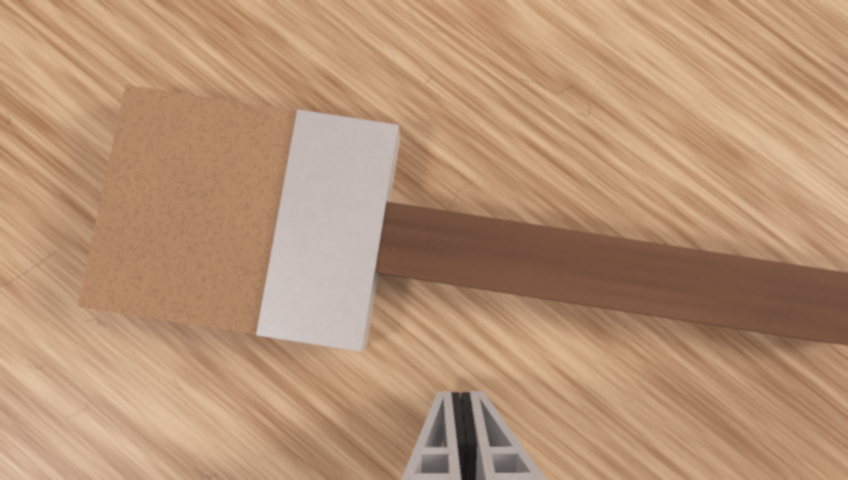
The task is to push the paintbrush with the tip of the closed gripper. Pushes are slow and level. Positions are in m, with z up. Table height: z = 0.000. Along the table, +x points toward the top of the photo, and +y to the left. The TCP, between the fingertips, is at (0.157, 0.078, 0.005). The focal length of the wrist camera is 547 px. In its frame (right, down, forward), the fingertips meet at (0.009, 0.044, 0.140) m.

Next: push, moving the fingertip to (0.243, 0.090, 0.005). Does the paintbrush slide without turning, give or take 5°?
No.

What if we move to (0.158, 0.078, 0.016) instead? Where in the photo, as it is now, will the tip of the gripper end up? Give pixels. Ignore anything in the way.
(462, 414)

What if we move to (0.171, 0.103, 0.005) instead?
(361, 353)
